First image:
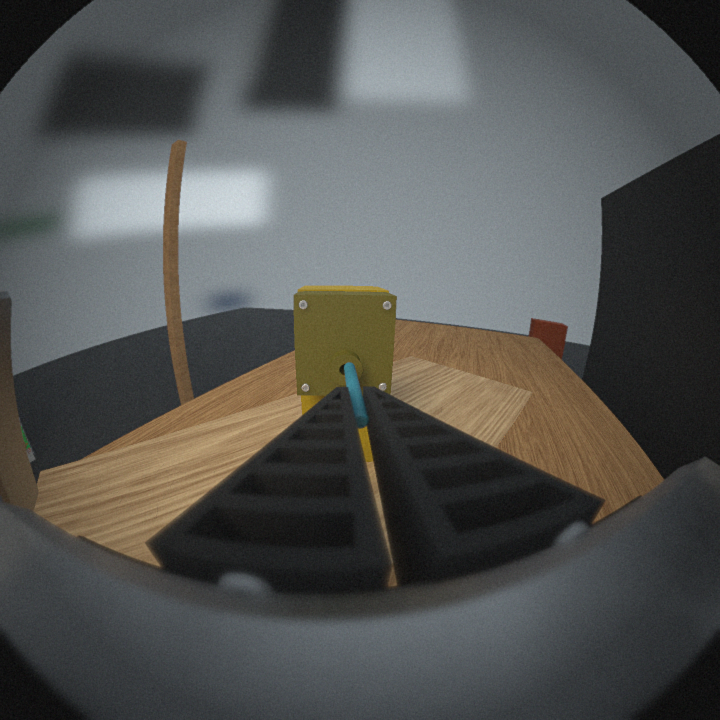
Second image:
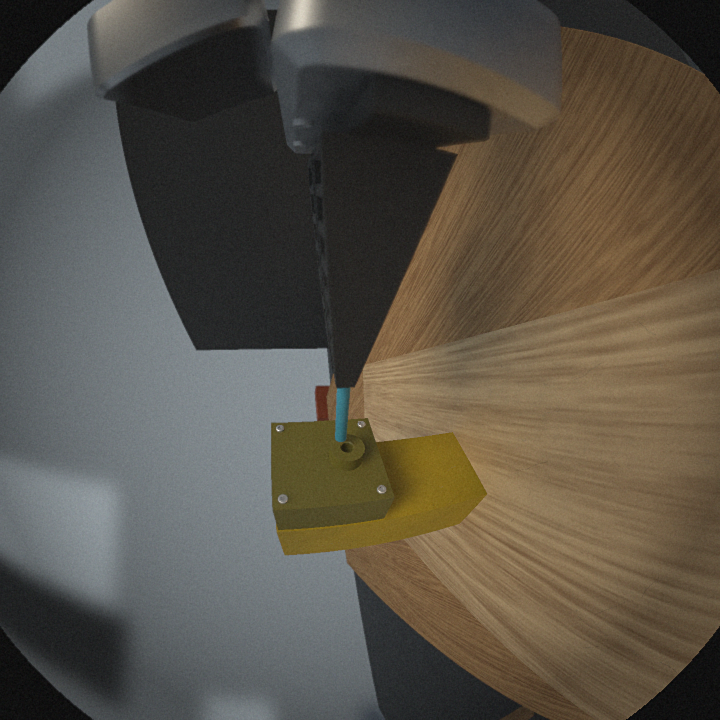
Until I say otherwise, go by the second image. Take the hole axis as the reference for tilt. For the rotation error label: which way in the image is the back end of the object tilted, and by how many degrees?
Left, 3°
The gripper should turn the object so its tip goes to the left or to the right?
So the tip goes to the left.
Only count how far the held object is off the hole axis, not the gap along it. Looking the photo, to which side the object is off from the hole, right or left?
Left
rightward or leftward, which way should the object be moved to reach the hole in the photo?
rightward
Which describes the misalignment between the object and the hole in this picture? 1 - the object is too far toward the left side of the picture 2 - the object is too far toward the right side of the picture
1
